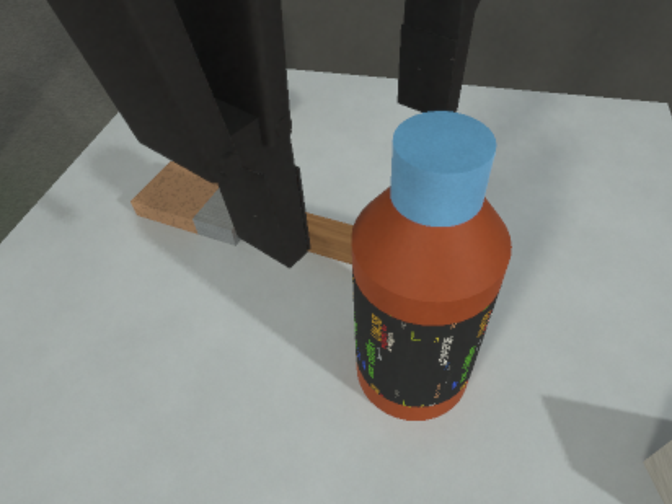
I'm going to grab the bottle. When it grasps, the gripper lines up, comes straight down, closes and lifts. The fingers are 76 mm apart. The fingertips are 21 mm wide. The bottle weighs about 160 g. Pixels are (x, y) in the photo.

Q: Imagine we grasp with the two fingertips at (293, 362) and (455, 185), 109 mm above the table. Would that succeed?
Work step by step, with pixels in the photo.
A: Way in: a finger hits the bottle at (495, 142).
Answer: No.
